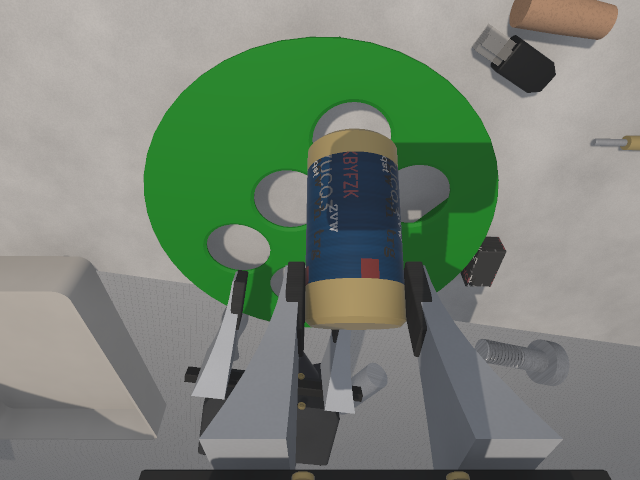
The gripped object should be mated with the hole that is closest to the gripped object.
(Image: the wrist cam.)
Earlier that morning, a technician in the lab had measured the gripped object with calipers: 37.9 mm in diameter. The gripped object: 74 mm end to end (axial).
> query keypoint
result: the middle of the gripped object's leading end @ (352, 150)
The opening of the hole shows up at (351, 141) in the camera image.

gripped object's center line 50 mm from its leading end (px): (354, 264)
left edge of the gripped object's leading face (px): (313, 153)
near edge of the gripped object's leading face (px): (346, 129)
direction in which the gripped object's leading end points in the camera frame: [0.01, -0.96, 0.29]
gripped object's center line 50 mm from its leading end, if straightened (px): (361, 223)
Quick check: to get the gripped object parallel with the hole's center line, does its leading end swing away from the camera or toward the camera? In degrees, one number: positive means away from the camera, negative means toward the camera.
+32
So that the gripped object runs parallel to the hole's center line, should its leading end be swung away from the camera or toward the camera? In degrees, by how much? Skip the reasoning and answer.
away, 32°
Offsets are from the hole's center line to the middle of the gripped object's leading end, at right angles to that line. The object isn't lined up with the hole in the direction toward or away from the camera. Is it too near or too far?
Too near
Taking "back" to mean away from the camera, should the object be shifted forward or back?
back
